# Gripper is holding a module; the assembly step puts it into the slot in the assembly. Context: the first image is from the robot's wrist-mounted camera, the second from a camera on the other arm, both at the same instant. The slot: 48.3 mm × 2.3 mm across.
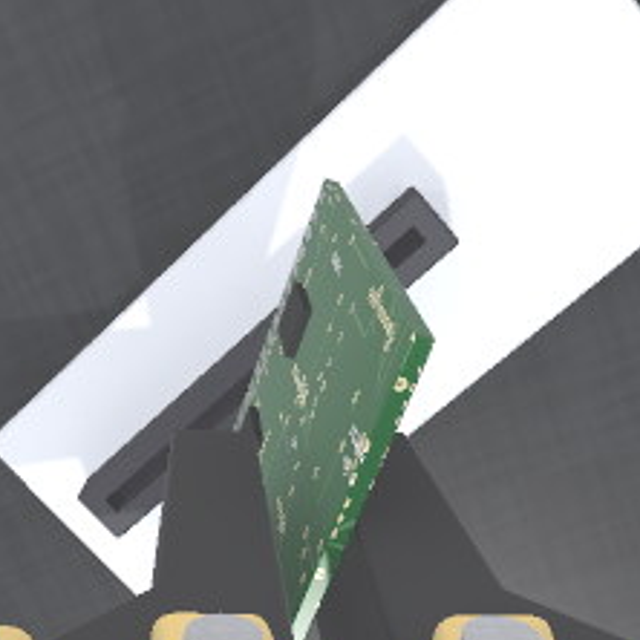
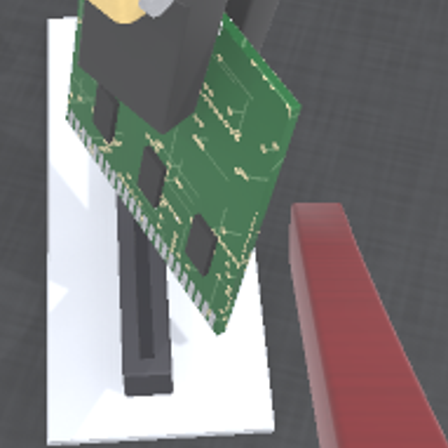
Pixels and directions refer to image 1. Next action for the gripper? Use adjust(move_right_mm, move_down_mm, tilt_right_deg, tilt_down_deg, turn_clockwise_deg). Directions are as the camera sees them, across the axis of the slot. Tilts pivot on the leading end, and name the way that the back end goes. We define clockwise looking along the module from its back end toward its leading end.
adjust(-0.2, -0.1, -6, -6, 29)
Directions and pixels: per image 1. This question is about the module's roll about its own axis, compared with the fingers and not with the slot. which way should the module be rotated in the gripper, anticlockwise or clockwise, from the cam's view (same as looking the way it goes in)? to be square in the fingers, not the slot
anticlockwise
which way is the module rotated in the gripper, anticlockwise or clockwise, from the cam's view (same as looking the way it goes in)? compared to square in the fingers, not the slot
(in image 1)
clockwise
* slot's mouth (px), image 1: [256, 378]
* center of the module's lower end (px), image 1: [257, 383]
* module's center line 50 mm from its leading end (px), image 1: [295, 604]
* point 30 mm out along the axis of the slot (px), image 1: [241, 452]
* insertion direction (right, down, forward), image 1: [0.12, -0.38, 0.92]
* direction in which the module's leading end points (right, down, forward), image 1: [0.01, -0.48, 0.87]
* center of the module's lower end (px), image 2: [141, 221]
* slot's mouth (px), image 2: [140, 228]
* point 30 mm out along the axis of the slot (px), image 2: [132, 108]
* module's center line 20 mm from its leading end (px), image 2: [157, 143]
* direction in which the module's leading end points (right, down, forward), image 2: [-0.16, 0.58, 0.80]
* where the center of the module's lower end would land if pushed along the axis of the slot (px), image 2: [141, 228]
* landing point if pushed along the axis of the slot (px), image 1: [257, 379]
